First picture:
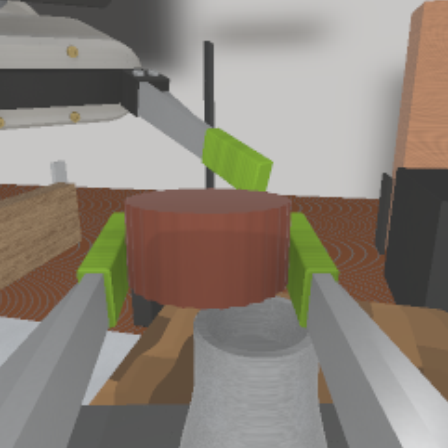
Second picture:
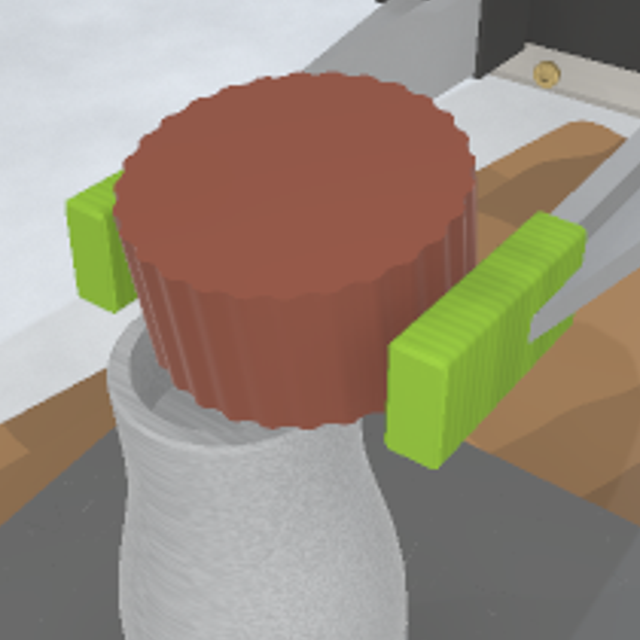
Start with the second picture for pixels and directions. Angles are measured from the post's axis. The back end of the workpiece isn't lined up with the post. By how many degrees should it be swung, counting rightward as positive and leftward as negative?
+4°
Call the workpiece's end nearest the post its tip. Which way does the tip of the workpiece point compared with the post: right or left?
Right
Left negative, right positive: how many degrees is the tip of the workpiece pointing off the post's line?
4°
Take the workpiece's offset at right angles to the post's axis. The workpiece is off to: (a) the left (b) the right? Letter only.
b
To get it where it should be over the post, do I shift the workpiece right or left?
left
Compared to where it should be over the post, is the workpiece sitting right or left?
right
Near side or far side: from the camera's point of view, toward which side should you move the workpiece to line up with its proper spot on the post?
Far side
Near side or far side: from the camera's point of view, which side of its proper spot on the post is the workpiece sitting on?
Near side
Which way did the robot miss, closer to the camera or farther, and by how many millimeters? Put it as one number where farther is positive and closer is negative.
-6.8 mm
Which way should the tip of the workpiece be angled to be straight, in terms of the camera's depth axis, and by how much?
Toward the camera, 3°
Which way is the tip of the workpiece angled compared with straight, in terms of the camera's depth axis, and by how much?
Away from the camera, 3°
